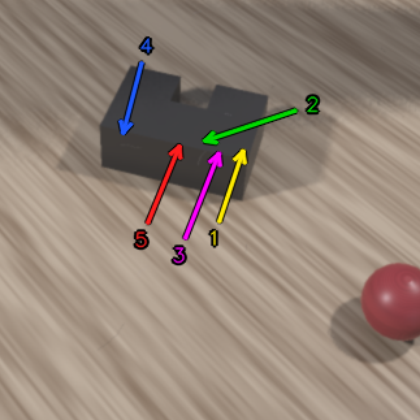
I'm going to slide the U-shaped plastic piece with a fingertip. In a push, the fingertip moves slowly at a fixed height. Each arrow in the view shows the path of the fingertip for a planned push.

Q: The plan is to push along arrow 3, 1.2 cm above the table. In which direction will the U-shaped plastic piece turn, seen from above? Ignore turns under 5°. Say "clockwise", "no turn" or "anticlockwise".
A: anticlockwise

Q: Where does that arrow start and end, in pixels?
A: From (185, 237) to (218, 153)
